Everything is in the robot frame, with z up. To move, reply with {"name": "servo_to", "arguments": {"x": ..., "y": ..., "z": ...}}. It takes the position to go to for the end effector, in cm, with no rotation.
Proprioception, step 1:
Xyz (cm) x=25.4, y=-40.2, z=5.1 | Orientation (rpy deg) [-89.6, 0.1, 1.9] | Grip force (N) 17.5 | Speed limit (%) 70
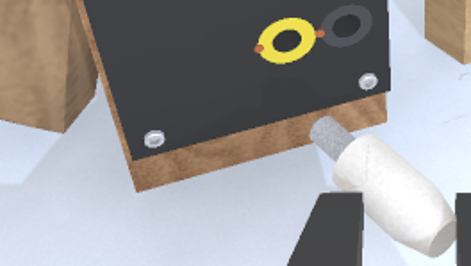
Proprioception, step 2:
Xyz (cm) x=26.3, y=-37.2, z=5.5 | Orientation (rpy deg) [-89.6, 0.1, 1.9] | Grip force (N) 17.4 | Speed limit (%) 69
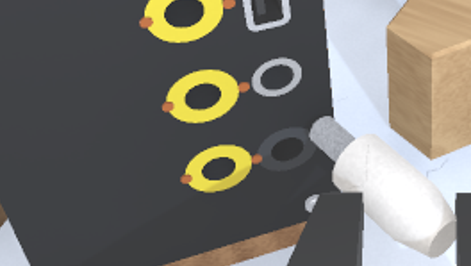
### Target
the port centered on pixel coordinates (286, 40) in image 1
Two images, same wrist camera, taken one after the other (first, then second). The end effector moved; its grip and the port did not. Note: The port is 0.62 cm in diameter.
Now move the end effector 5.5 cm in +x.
{"name": "servo_to", "arguments": {"x": 31.8, "y": -37.2, "z": 5.5}}
